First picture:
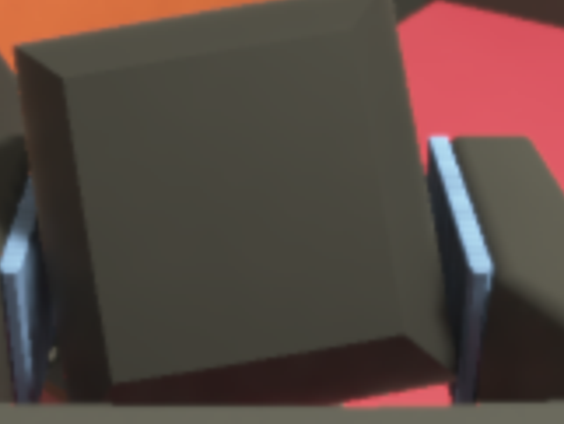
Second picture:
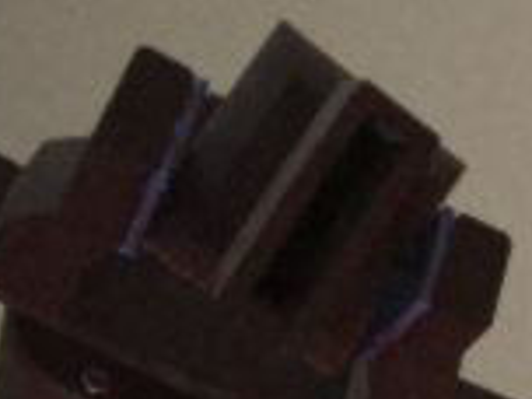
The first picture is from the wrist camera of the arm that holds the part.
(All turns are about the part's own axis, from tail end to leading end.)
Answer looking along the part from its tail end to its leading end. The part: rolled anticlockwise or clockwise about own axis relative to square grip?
Anticlockwise

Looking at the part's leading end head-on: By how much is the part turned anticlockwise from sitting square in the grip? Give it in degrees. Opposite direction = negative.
-10

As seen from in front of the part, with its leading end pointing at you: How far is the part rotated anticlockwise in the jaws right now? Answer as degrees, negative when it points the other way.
-10

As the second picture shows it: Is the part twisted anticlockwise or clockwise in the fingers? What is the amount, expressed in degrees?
Clockwise, 10 degrees
